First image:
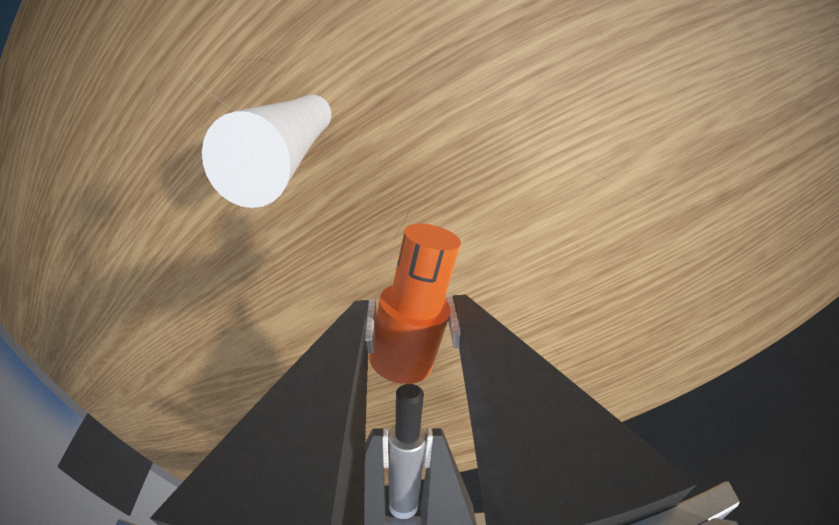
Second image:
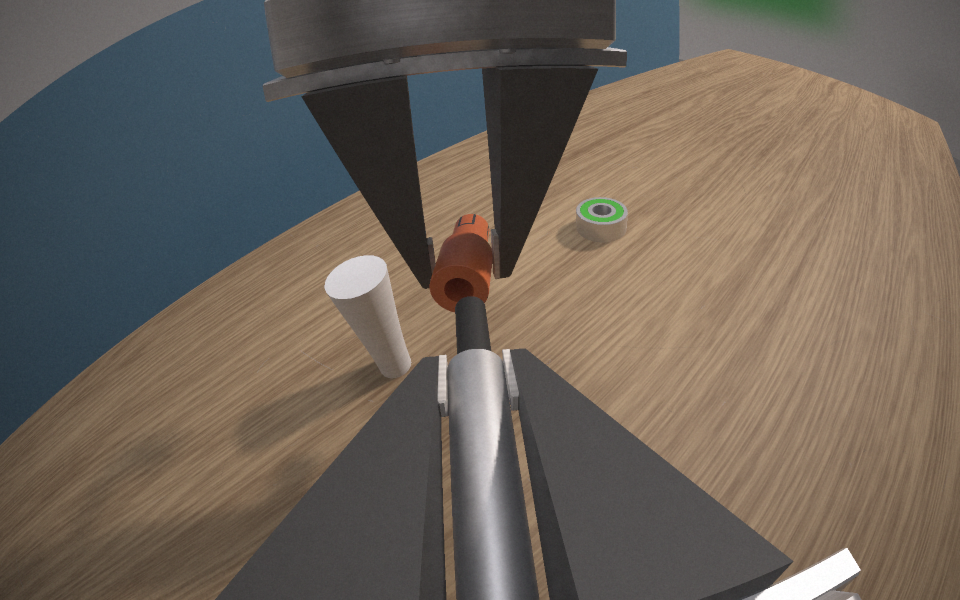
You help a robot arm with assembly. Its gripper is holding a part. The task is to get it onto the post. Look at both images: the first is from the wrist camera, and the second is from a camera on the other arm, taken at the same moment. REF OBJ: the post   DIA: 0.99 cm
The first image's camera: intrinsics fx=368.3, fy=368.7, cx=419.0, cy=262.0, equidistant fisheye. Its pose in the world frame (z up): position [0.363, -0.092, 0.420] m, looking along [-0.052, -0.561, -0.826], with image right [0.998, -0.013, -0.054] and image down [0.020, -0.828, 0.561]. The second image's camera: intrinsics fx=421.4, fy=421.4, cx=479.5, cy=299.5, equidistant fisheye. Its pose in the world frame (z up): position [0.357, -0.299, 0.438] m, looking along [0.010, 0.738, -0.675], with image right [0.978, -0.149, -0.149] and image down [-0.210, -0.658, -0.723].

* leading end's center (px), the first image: (400, 360)
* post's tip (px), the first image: (410, 391)
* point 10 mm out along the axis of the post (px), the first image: (411, 371)
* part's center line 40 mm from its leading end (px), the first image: (427, 255)
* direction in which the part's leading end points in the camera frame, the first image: [-0.21, 0.86, 0.47]
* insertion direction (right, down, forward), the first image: [-0.06, 0.87, 0.48]
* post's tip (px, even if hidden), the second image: (470, 305)
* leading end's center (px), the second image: (458, 290)
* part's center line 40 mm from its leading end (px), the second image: (470, 236)
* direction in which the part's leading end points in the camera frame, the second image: [-0.08, 0.61, -0.79]
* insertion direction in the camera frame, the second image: [0.07, 0.60, -0.80]
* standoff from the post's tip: 12.7 mm
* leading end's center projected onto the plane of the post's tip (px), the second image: (460, 312)
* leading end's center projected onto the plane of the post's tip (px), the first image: (400, 385)
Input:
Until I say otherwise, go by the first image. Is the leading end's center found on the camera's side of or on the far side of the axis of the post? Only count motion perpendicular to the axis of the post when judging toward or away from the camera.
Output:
far side
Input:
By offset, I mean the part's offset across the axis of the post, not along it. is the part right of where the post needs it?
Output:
no
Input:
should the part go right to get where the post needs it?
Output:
yes
